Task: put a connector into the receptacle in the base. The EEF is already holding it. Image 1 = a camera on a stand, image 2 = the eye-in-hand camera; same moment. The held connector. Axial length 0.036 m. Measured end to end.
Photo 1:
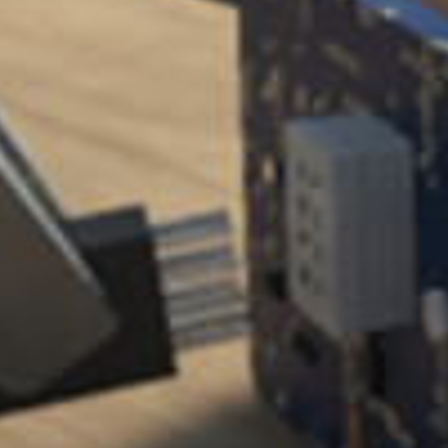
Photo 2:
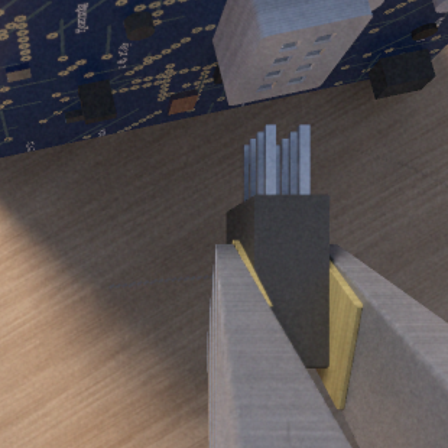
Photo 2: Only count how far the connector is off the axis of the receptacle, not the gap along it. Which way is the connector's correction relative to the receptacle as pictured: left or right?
Right

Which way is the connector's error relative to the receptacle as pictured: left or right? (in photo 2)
Left

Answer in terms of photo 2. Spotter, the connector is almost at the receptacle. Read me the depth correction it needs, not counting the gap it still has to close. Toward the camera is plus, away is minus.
+4.4 mm

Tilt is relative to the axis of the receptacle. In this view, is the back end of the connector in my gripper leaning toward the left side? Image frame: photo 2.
Yes

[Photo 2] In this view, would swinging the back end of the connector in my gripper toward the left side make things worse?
Yes

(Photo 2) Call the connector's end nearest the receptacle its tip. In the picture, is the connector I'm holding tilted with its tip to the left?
No

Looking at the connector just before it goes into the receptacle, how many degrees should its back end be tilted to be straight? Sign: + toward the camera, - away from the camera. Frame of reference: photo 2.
+3°

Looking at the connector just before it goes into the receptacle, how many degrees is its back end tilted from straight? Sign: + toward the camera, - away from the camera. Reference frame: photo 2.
-3°
